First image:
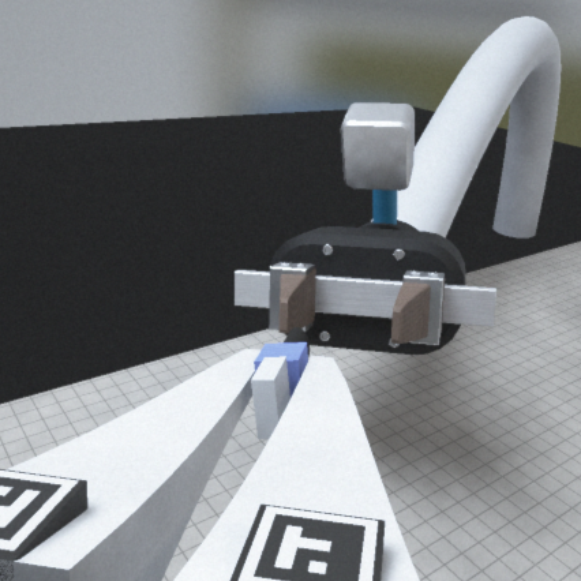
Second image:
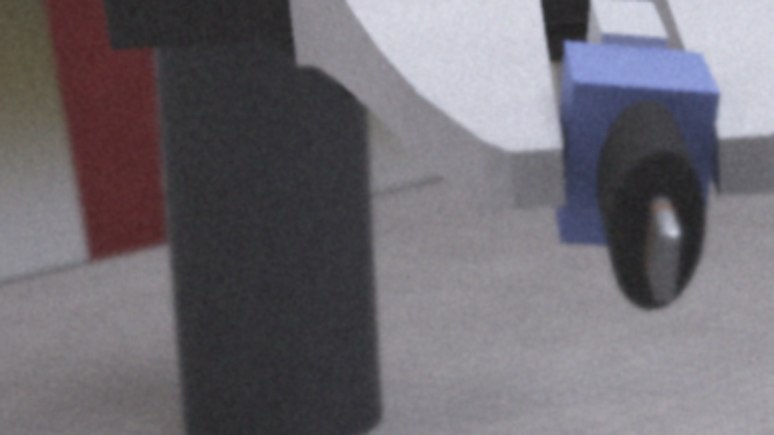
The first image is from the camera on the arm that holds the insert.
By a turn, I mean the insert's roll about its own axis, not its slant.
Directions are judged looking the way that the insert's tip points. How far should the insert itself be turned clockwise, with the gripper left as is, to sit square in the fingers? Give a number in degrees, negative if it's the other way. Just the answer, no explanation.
8
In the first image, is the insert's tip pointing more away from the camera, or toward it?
Away
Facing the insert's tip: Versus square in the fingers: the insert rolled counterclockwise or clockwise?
Clockwise
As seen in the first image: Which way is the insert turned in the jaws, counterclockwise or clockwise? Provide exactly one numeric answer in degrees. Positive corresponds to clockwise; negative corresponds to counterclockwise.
-8
